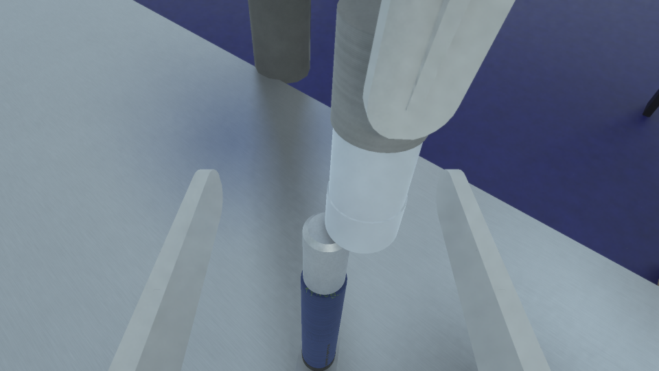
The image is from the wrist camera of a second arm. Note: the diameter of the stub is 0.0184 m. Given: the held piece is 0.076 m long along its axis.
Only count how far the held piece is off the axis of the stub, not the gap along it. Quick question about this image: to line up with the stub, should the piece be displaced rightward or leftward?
It should be displaced leftward.

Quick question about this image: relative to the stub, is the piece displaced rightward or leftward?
It's displaced rightward.

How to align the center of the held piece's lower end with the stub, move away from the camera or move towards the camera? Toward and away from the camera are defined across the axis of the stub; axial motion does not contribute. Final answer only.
towards

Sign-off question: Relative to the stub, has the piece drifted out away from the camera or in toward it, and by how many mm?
Out away from the camera, 2.8 mm

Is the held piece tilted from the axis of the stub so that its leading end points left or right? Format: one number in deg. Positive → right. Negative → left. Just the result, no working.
0

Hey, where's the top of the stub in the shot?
[327, 227]

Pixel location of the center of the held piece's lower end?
[361, 222]

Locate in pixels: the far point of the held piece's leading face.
[363, 195]

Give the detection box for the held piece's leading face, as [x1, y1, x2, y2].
[324, 195, 397, 254]

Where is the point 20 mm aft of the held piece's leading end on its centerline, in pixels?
[368, 185]

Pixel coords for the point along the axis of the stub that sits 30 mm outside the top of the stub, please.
[331, 169]

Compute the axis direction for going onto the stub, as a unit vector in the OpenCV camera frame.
[-0.05, 0.68, 0.73]

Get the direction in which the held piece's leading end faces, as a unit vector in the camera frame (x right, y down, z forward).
[-0.05, 0.68, 0.73]

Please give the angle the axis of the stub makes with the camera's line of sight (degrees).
36

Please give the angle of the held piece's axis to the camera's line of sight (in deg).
38

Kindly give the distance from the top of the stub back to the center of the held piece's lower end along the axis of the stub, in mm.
2.0

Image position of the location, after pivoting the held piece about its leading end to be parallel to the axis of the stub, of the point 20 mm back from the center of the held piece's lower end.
[368, 185]

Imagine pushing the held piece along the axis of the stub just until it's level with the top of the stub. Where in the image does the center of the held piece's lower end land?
[360, 225]

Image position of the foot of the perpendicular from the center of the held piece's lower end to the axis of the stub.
[327, 224]
